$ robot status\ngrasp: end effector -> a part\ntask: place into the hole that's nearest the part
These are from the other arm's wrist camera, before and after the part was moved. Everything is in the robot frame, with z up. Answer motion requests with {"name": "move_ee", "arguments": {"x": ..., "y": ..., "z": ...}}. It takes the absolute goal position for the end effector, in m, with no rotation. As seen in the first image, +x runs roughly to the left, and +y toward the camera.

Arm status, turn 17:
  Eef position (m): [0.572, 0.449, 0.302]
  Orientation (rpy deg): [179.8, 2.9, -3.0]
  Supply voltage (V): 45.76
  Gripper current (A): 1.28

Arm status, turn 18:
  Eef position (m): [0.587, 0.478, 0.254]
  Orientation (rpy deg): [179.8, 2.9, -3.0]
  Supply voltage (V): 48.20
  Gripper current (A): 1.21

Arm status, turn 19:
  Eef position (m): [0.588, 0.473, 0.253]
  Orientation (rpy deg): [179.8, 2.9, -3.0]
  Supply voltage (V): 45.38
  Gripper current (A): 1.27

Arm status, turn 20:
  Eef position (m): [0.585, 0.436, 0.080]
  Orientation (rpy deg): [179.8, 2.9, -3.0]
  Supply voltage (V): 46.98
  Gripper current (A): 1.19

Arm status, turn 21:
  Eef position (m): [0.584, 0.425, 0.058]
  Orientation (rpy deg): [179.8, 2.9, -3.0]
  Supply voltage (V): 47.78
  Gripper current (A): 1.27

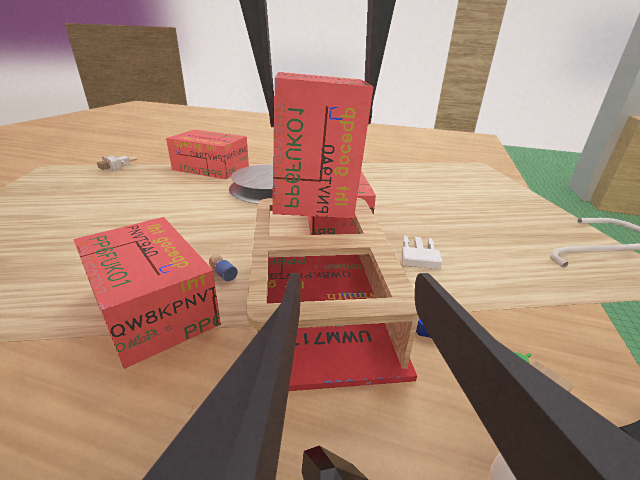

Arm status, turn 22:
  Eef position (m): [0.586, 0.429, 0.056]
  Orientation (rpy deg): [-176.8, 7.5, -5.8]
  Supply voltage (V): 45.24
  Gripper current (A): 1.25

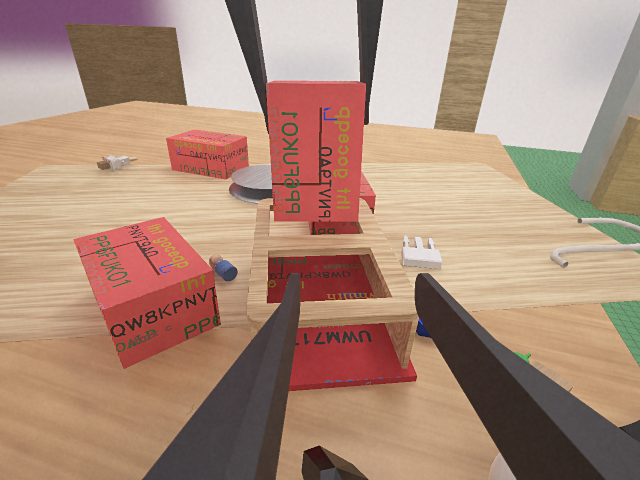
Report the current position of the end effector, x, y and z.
[0.586, 0.429, 0.056]

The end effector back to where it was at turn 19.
{"name": "move_ee", "arguments": {"x": 0.588, "y": 0.473, "z": 0.253}}

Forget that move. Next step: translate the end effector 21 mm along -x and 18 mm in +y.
{"name": "move_ee", "arguments": {"x": 0.565, "y": 0.447, "z": 0.056}}
